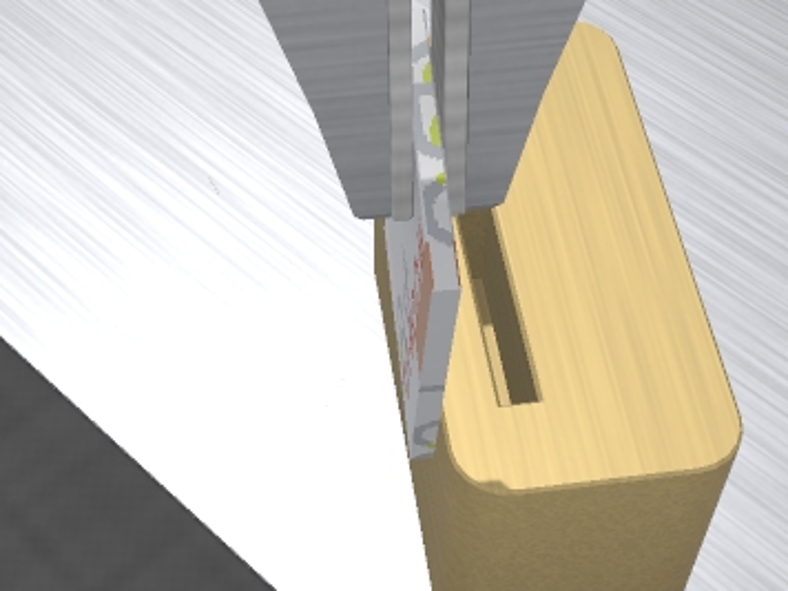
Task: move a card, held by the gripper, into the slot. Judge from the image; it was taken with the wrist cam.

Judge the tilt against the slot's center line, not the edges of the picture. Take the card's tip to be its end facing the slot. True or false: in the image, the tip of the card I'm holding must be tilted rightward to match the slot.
True
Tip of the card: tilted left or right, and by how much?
Left by 2°
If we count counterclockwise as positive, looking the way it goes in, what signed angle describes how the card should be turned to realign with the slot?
2°
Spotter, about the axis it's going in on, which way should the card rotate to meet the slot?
Counterclockwise
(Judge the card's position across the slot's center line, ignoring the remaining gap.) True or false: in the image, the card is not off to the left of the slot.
False
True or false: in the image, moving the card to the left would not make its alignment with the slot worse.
False
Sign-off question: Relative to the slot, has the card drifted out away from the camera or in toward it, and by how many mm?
In toward the camera, 8.0 mm
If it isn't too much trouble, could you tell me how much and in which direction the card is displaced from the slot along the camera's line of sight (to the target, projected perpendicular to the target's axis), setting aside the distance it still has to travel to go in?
8.0 mm toward the camera
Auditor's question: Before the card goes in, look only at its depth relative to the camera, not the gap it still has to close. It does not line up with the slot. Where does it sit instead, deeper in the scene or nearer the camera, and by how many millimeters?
Nearer the camera, 8.0 mm
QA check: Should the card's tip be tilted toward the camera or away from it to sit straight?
The tip should be tilted 11° toward the camera.
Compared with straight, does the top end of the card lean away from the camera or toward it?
toward
